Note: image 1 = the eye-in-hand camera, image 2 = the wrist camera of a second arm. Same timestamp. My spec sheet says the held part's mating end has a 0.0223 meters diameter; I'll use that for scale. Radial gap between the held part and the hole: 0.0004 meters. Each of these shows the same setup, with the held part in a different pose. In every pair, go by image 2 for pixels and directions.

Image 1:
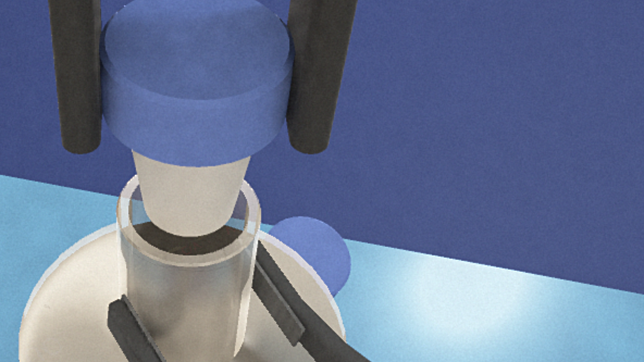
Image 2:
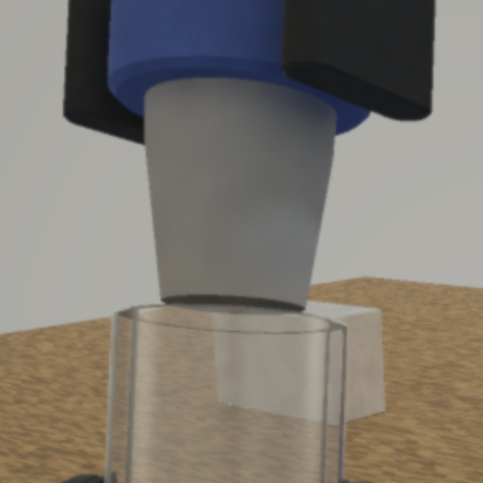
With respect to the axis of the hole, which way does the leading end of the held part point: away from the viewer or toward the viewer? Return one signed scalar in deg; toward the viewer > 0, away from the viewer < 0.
0.0
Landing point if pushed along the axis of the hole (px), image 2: [233, 320]

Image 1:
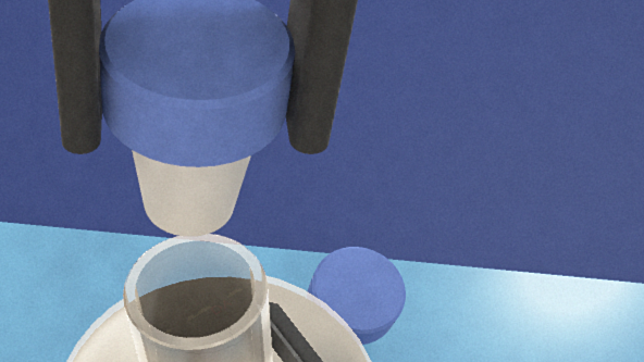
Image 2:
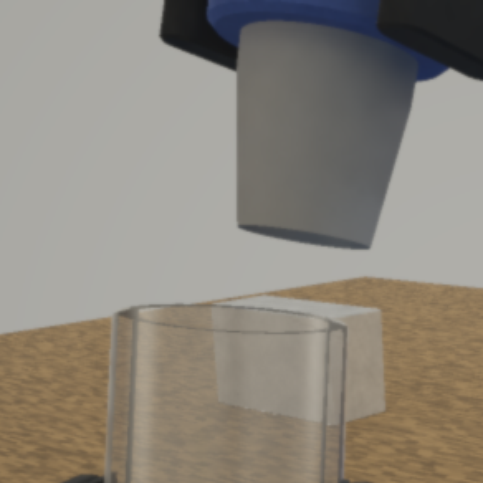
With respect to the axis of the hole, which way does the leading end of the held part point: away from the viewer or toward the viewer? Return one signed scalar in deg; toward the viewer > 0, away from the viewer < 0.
-5.7
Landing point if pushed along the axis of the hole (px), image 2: [300, 330]

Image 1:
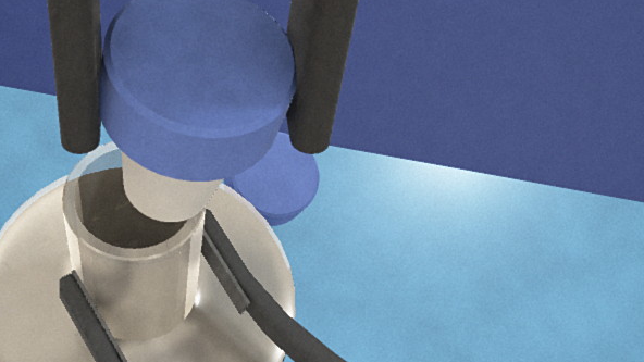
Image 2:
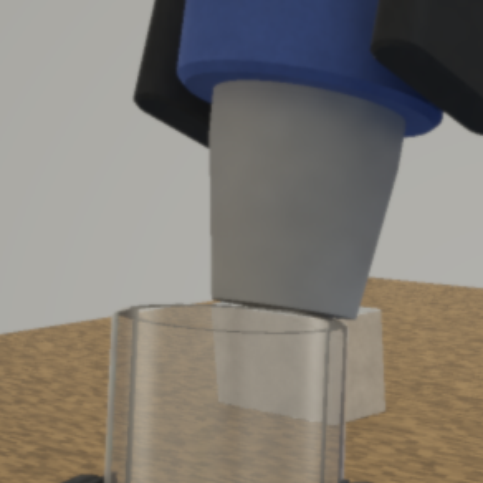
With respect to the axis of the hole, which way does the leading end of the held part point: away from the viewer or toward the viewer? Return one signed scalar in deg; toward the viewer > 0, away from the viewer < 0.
-5.3
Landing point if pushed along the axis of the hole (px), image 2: [284, 319]
